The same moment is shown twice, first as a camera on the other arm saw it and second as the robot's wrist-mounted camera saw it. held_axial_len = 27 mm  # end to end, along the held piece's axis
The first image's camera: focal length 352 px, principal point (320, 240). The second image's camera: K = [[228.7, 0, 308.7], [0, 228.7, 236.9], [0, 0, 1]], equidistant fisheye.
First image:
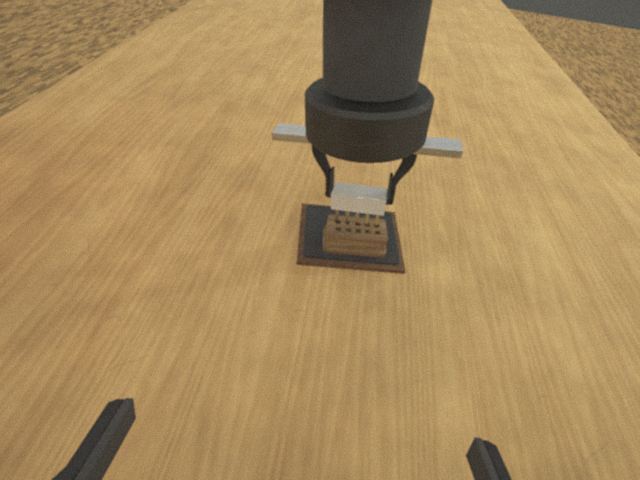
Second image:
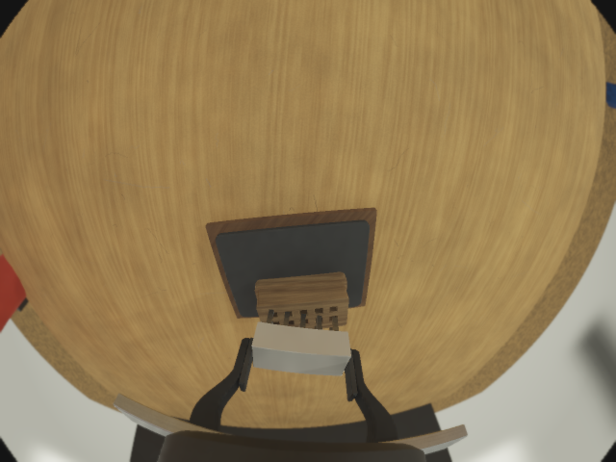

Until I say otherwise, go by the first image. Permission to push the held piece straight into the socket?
Not yet. Swing the held piece's rear end 7 deg to the right and 4 deg nearer to the camera, pivoting on its leading end. Twist it 11 deg anticlockwise, as seen from its rear end. Shift the held piece 2.0 mm to the right and 3.9 mm nearer to the camera. Then push it straight in.

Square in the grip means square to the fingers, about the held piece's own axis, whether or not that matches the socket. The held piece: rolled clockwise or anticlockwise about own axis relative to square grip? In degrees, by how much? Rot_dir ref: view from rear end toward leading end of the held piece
0 deg

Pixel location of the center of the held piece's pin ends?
(357, 218)

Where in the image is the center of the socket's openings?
(357, 227)

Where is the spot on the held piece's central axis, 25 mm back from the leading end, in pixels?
(359, 192)

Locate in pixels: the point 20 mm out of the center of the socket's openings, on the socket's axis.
(362, 208)

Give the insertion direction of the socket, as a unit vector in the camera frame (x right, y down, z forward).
[-0.11, 0.68, 0.72]

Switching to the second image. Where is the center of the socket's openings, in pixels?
(304, 317)

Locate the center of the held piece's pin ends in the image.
(302, 320)

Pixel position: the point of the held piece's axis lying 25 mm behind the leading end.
(299, 360)

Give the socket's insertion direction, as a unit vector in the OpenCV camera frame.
[-0.09, -0.50, 0.86]

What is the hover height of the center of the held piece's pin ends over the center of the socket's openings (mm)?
5.4 mm

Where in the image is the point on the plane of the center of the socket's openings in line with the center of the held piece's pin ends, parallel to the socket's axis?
(301, 312)

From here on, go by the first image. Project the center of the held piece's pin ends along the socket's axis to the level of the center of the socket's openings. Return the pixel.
(356, 223)
